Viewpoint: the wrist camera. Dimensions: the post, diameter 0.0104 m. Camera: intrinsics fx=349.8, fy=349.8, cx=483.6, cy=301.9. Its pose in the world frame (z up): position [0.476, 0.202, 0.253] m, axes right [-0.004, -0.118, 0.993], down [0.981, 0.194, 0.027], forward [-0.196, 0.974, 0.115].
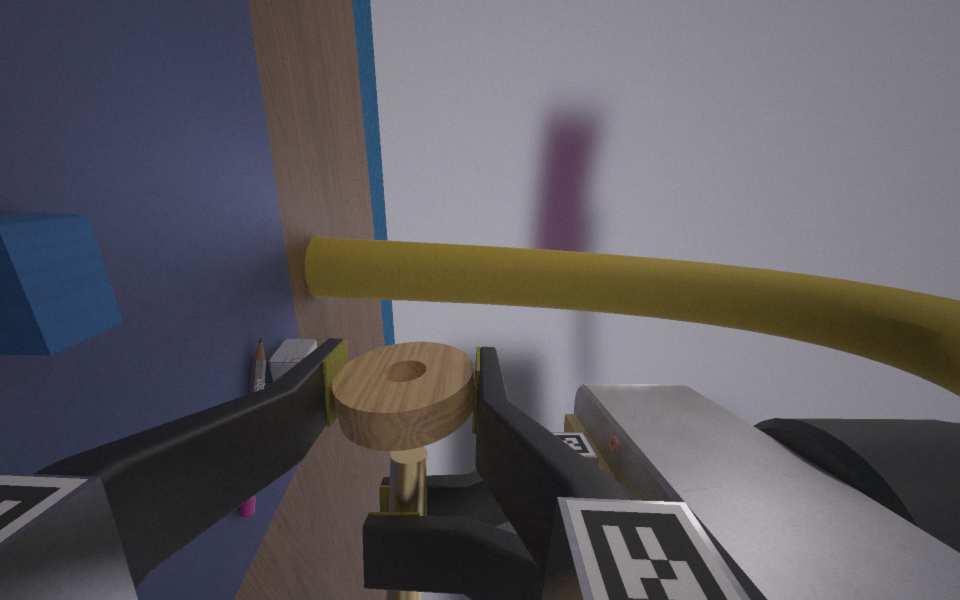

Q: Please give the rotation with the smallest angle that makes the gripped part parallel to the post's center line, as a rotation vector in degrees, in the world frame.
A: [-2, 6, -11]
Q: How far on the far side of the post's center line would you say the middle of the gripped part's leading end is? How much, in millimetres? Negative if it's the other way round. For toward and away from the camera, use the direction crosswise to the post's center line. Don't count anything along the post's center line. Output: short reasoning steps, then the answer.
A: Leading end at (409, 404), post at (409, 453)
Gap along the axis ≈ 15.4 mm
Pushed straight on, it lands at (407, 456)
Its miss has a component of 3.6 px toward the camera
Scale that way ≈ 1.98 px/mm
Offset = 3.6 / 1.98 = 1.8 mm
=> -1.8
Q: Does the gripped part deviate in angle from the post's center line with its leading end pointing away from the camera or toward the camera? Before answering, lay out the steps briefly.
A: Leading end at (409, 404)
10 mm back along its center line: (405, 372)
If it were straight, that would be at (410, 369)
The difference has a component of 2.2 px toward the camera
At about 1.22 px/mm, that's 2.2 / 1.22 = 1.8 mm
Its tail end leans asin(1.8 / 10) = 10° that way, so its leading end points away from the camera
=> away
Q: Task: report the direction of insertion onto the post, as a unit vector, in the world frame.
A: [0.95, 0.32, -0.02]
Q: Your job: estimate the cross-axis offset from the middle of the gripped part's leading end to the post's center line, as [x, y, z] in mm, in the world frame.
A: [-0.6, 1.7, 0.3]
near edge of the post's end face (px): (408, 463)
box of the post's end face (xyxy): [390, 443, 427, 463]
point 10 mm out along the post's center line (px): (410, 420)
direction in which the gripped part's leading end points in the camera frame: [0.03, 0.95, 0.32]
